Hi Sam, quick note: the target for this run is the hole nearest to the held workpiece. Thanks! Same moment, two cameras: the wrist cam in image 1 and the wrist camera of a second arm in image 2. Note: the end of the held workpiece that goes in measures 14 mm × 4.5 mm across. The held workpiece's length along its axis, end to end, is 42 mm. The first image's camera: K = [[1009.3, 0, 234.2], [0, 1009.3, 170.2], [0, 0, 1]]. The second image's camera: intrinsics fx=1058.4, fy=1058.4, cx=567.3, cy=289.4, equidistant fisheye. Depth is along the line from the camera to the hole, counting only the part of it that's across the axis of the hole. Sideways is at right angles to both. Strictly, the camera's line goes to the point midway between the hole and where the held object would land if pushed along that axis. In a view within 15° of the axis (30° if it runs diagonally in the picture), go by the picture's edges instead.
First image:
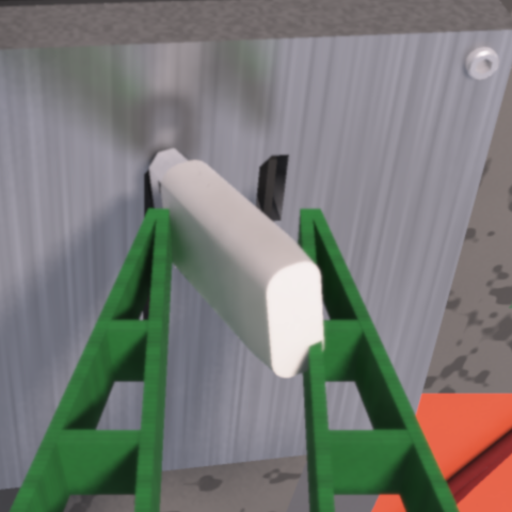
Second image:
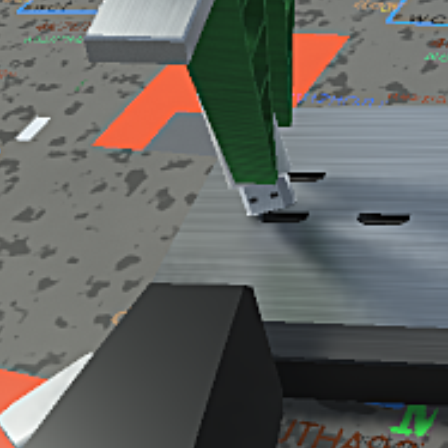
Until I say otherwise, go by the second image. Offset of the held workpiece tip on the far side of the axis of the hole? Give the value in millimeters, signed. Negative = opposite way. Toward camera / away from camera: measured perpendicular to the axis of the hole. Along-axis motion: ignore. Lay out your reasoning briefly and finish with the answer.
The second image: leading end at (271, 209), hole at (282, 217)
The first image: leading end at (165, 190), hole at (158, 196)
Let g be the gap along the axis, d the offset away from the second image's camera, and s the offset to the right in the second image
s ≈ -2.4 mm
In the second image it looks 2.9 mm out along the axis: 0.81 g + 0.59 d = 2.9
In the first image it looks 1.2 mm across the axis (right is positive): 0.96 d + 0.27 s = 1.2
Solving: g = 2.2 mm, d = 1.9 mm
Answer: 1.9
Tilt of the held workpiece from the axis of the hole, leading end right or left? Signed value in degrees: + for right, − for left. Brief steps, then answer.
Leading end at (271, 209)
10 mm back along its center line: (259, 175)
If it were straight, that would be at (264, 179)
The difference has a component of 3.8 px left
At about 3.73 px/mm, that's 3.8 / 3.73 = 1.0 mm
Its back end leans asin(1.0 / 10) = 6° that way, so its leading end points right
Answer: 6
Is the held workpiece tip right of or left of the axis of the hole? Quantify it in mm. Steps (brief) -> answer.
Leading end at (271, 209), hole at (282, 217)
Gap along the axis ≈ 2.2 mm
Pushed straight in, it lands at (273, 215)
Its miss has a component of 8.8 px left
Scale that way ≈ 3.66 px/mm
Offset = 8.8 / 3.66 = 2.4 mm
Answer: left, 2.4 mm
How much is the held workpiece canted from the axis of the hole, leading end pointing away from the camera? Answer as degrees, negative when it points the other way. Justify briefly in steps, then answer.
If it were straight, the held workpiece would be seen about 55° from end-on
It's seen about 75° from end-on
Its back end leans 75 - 55 = 20° away from the camera, so its leading end points towards the camera
Answer: -20
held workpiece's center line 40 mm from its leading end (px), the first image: (289, 314)
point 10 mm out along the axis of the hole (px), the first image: (166, 238)
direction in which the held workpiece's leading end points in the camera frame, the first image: [-0.45, -0.37, 0.81]
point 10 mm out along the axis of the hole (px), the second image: (275, 187)
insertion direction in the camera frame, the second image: [0.02, 0.74, 0.67]
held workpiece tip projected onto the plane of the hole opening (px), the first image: (163, 182)
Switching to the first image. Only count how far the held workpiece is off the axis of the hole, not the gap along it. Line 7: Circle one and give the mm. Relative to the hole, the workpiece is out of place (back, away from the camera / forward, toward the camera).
Forward, toward the camera, 2.8 mm
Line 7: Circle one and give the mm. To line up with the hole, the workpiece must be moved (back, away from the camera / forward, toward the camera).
Back, away from the camera, 2.8 mm
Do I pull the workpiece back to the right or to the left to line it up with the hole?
left
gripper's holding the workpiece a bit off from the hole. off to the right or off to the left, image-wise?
to the right
